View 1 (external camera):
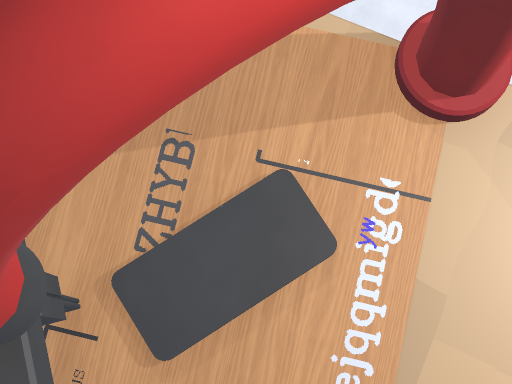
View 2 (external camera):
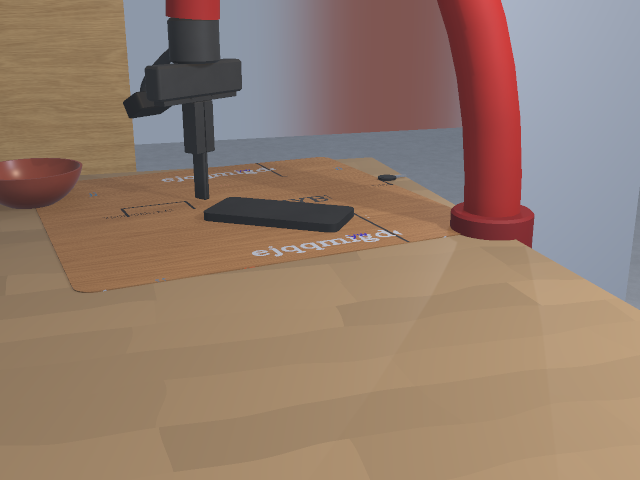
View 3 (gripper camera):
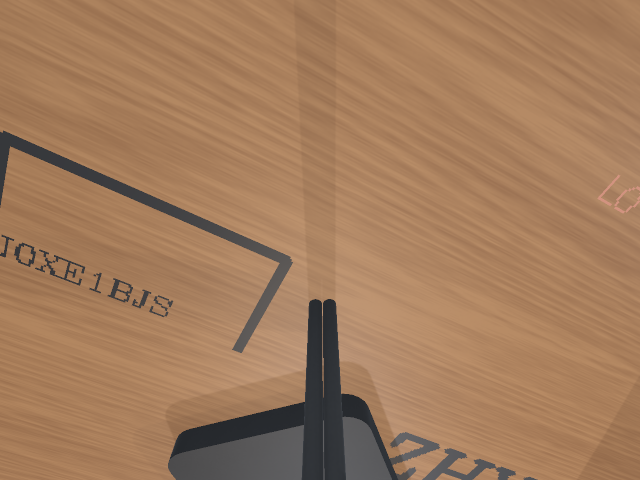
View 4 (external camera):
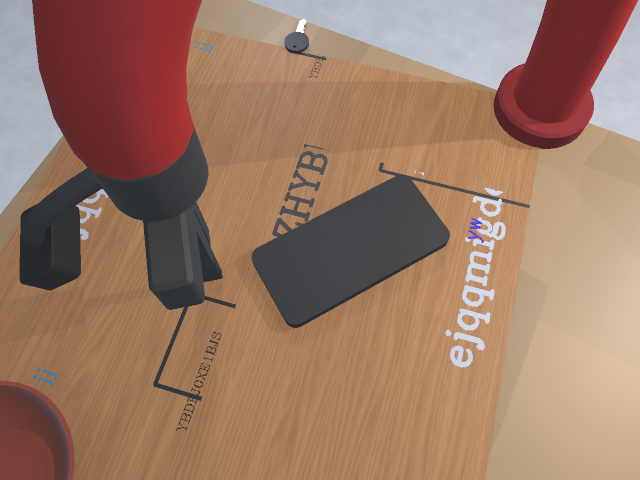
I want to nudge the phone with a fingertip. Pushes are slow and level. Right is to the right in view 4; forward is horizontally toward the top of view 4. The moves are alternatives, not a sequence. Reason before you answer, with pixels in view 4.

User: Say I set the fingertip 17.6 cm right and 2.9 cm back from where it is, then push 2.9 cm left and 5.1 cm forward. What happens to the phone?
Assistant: Center of mass: (351, 247)
Path: (420, 308) to (382, 252)
Looking along the push, its line passes 2.1 cm right of the center of mass.
Pushing on the right turns it counterclockwise.
Answer: It slides, and turns counterclockwise by about 10° (seen from above).

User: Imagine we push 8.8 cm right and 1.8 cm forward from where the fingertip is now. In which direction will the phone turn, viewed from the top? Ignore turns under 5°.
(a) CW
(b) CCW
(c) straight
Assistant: Center of mass: (351, 247)
Path: (211, 276) to (314, 256)
Looking along the push, its line passes 0.2 cm right of the center of mass.
That leaves almost no lever to turn it.
Answer: c

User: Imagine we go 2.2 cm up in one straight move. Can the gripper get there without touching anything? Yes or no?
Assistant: Path of the gripper's tip: (211, 276) to (206, 267)
Height above the table: 0.5 cm to 2.7 cm
Nothing is in the way.
Answer: Yes

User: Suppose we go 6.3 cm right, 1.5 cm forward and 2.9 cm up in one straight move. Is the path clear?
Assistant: Path of the gripper's tip: (211, 276) to (283, 246)
Height above the table: 0.5 cm to 3.4 cm
Nothing is in the way.
Answer: Yes.

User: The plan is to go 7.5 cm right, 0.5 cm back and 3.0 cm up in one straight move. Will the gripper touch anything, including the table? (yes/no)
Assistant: Path of the gripper's tip: (211, 276) to (297, 268)
Height above the table: 0.5 cm to 3.4 cm
Nothing is in the way.
Answer: no

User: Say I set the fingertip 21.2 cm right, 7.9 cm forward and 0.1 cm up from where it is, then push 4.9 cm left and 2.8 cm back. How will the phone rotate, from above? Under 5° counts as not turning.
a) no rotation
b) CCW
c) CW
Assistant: Center of mass: (351, 247)
Path: (452, 193) to (400, 220)
The line of the push goes through the center of mass.
That leaves almost no lever to turn it.
Answer: a

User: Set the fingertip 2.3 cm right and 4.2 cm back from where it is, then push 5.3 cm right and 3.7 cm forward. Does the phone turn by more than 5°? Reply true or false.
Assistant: Center of mass: (351, 247)
Path: (235, 324) to (300, 281)
The line of the push goes through the center of mass.
That leaves almost no lever to turn it.
Answer: false
